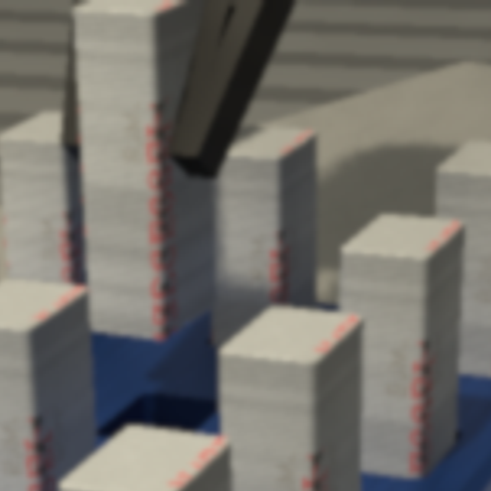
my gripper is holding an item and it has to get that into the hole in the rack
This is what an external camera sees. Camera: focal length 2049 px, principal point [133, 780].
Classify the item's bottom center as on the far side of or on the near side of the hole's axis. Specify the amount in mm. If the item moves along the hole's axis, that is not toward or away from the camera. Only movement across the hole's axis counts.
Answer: 0.0 mm

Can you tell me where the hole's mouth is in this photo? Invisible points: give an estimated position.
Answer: [160, 418]

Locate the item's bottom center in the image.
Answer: [153, 317]

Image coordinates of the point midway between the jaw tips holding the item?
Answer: [138, 161]

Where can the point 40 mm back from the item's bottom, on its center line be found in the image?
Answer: [143, 16]

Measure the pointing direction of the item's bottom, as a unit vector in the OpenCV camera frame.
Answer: [0.04, 0.86, 0.51]

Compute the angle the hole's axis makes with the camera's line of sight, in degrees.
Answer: 69°

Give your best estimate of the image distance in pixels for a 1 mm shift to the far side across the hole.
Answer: 2.5

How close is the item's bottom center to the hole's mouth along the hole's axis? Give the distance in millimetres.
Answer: 14.8 mm

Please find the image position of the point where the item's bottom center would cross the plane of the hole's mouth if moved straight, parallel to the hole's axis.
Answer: [157, 418]

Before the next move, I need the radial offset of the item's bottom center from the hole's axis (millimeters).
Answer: 0.5 mm
